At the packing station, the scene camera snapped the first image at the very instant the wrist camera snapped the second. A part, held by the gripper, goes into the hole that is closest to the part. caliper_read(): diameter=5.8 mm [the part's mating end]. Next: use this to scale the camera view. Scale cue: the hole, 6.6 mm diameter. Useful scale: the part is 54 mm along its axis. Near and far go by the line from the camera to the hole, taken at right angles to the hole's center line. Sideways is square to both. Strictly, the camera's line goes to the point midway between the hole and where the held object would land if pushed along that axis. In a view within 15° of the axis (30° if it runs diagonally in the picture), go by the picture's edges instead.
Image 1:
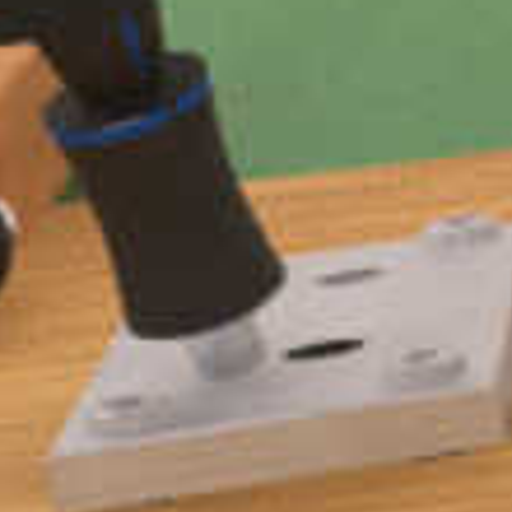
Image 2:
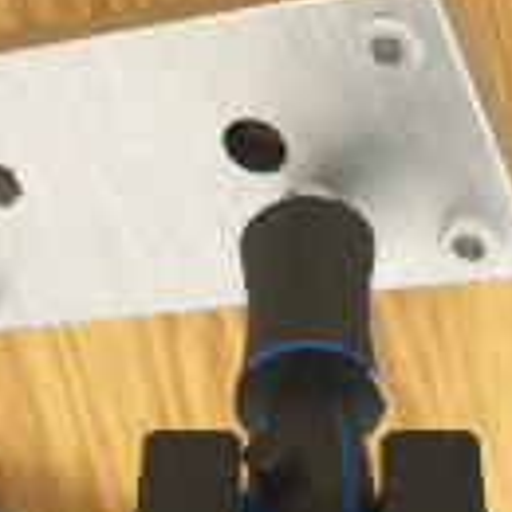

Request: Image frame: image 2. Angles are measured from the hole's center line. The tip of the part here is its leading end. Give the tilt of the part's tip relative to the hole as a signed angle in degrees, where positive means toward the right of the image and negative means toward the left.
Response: -17°

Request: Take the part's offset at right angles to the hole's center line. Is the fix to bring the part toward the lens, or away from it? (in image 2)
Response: Toward the lens, 2.7 mm.

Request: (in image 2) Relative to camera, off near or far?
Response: Far

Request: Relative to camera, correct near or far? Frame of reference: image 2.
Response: Near

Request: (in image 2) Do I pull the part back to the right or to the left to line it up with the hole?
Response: left
